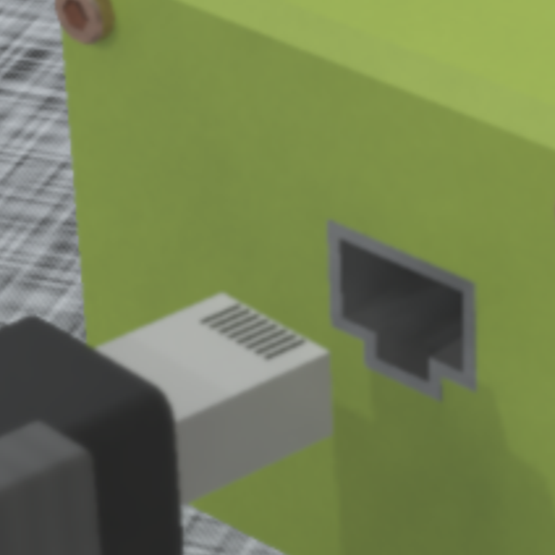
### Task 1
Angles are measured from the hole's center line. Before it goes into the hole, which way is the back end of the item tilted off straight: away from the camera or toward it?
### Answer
The back end is tilted 4° away from the camera.
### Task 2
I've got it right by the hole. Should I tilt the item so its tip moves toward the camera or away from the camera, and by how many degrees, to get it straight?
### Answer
Tip away from the camera, 4°
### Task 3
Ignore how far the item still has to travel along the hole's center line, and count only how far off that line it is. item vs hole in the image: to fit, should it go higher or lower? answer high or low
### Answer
low
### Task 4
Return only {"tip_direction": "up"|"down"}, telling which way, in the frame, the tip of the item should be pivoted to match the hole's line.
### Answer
{"tip_direction": "up"}
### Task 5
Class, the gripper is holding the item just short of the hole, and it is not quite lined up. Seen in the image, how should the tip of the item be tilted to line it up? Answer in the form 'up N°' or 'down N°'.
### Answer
up 5°
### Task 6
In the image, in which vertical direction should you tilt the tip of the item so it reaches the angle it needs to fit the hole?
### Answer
Up
